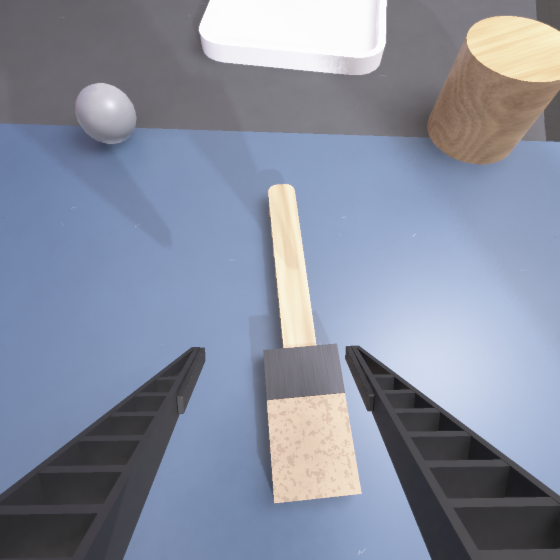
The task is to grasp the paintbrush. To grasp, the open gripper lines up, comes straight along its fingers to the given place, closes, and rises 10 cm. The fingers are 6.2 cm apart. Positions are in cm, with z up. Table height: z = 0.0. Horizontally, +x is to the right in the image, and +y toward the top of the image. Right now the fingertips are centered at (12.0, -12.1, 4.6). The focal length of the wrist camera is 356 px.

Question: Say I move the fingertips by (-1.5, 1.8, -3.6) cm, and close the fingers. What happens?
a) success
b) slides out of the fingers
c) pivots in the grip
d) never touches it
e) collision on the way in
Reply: e
